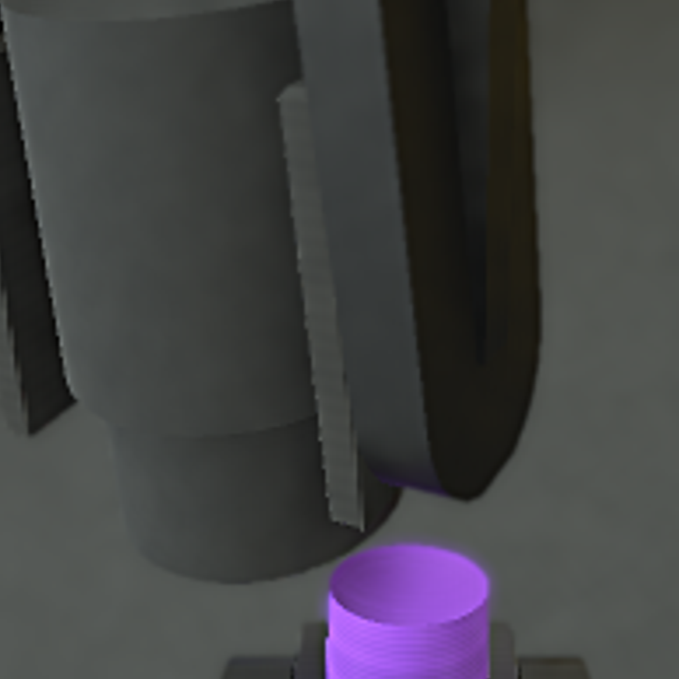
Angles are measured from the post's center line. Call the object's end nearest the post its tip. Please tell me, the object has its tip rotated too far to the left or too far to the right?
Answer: Too far to the right.
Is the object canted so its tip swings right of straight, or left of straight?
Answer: Right
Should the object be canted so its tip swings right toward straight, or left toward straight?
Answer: Left
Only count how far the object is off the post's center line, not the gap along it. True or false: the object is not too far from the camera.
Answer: False
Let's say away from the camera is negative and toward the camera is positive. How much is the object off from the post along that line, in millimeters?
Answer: -5 mm
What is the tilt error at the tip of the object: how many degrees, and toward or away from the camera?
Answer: 10° away from the camera
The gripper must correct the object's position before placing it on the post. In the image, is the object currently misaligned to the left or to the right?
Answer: To the left
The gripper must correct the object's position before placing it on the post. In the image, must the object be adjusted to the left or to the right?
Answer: To the right
